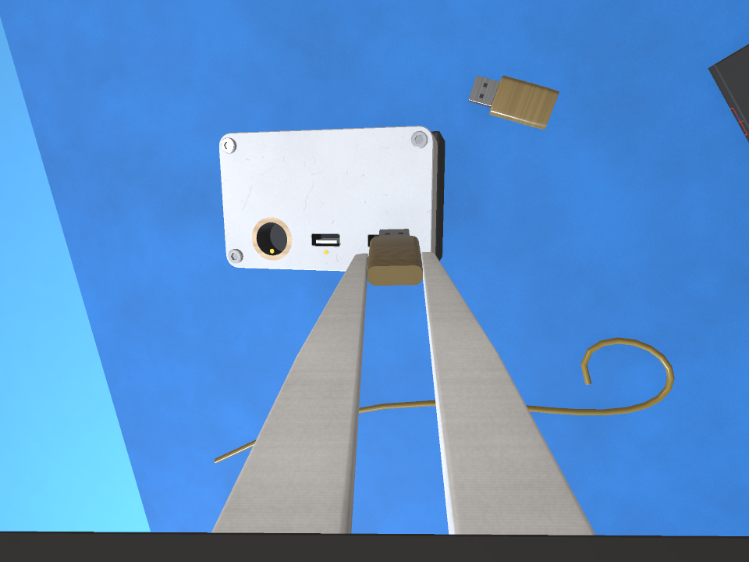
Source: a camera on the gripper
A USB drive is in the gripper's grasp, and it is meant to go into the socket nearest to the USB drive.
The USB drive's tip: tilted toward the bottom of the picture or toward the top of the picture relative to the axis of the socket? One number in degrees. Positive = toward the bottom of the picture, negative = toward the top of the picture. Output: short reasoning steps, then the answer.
Tip at [394, 234]
30 mm back along its center line: [394, 263]
If it were straight, that would be at [379, 241]
The difference has a component of 21.9 px toward the bottom of the picture
At about 2.87 px/mm, that's 21.9 / 2.87 = 7.6 mm
Its rear end leans asin(7.6 / 30) = 15° that way, so its tip points toward the top of the picture
Answer: -15
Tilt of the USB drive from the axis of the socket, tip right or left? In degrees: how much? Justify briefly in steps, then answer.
Tip at [394, 234]
30 mm back along its center line: [394, 263]
If it were straight, that would be at [379, 241]
The difference has a component of 15.0 px right
At about 2.83 px/mm, that's 15.0 / 2.83 = 5.3 mm
Its rear end leans asin(5.3 / 30) = 10° that way, so its tip points left
Answer: left, 10°
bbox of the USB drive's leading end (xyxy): [379, 228, 408, 239]
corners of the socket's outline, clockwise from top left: [368, 234], [397, 235], [397, 247], [368, 246]
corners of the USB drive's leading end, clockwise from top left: [379, 229], [408, 228], [408, 239], [379, 239]
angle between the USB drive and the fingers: 10°
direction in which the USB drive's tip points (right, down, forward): [0.03, -0.43, 0.90]
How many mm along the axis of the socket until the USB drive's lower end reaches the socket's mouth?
Unclear from nearly end-on: about 0 to 15 mm. A look from the side would settle it.
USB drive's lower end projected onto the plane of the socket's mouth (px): [396, 233]
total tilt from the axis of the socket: 18°
